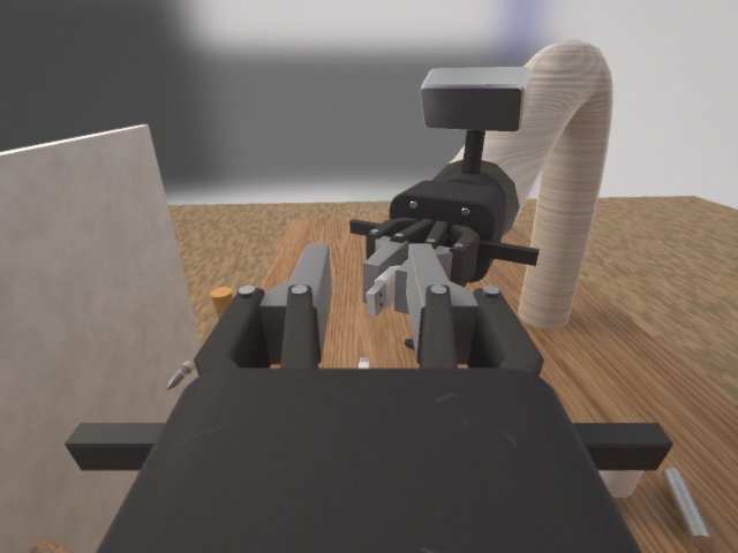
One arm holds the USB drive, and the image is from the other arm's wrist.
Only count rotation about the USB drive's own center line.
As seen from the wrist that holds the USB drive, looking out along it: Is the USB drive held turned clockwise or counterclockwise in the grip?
clockwise
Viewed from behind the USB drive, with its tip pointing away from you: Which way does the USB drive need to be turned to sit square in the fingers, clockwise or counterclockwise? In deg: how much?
counterclockwise, 5.7°
